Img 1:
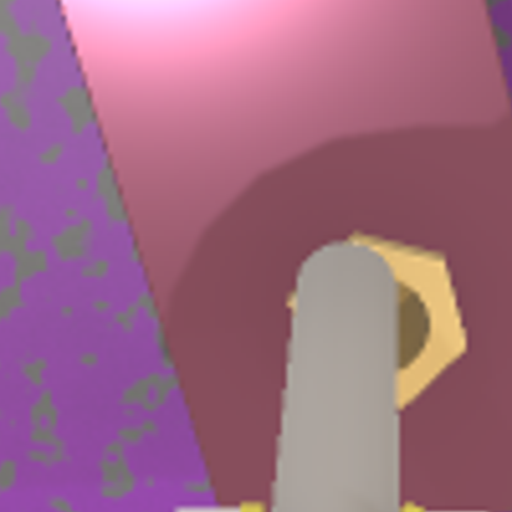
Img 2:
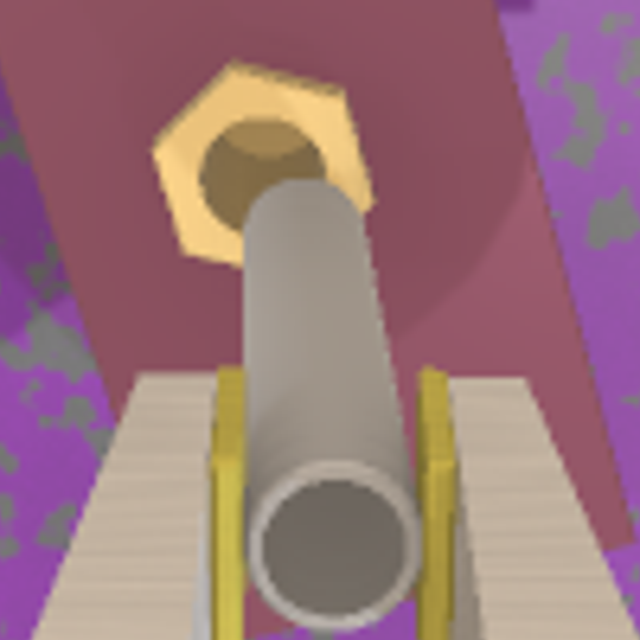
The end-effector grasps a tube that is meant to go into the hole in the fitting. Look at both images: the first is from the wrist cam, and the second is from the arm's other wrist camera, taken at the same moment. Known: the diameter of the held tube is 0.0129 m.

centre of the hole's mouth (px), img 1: (378, 326)
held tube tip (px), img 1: (346, 288)
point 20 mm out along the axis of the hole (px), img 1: (383, 377)
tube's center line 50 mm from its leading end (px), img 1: (338, 467)
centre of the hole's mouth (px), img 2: (263, 177)
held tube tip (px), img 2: (304, 237)
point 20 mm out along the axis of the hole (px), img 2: (258, 243)
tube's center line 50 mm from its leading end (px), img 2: (318, 386)
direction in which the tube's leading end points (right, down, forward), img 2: [-0.03, -0.21, 0.98]
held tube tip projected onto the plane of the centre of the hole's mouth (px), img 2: (304, 230)
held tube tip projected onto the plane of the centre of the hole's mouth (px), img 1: (346, 283)

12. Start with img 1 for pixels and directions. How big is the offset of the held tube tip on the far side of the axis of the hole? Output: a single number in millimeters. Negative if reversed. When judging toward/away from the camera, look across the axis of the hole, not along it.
-6.2

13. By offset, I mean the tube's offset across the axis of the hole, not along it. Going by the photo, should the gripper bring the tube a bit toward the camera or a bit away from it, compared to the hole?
A bit away from the camera, 6.2 mm.

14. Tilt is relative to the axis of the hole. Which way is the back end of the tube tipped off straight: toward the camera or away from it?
The back end is tipped away from the camera.

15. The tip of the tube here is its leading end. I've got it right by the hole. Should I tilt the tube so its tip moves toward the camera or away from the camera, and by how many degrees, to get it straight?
Tip away from the camera, 5.2°

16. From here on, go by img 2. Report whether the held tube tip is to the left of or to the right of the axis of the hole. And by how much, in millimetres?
right, 4.6 mm

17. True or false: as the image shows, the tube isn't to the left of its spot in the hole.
True
